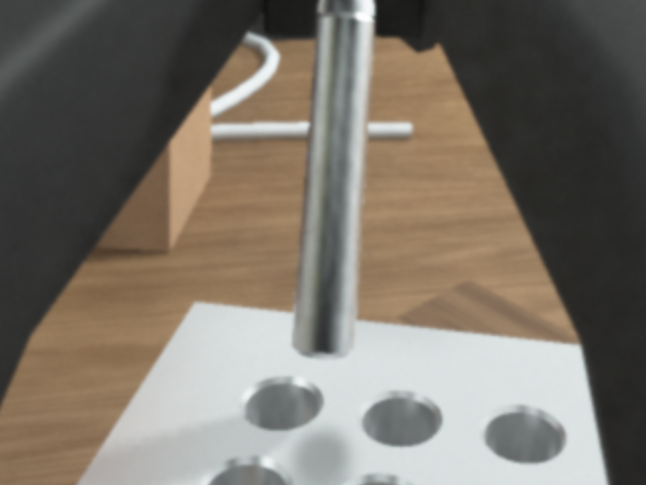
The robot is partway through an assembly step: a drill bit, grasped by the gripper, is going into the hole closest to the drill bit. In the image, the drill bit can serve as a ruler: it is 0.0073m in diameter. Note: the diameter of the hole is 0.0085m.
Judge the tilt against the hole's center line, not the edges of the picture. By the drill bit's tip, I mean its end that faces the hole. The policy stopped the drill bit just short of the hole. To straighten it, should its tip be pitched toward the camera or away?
Its tip should be pitched away from the camera.
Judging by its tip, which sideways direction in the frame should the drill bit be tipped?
Right
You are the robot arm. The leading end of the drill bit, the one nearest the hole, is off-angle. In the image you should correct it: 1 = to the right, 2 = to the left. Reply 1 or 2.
1
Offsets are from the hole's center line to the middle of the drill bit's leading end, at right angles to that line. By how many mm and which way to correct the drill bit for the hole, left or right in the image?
4.5 mm left
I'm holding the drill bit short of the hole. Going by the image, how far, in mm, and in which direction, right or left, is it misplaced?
4.5 mm, right
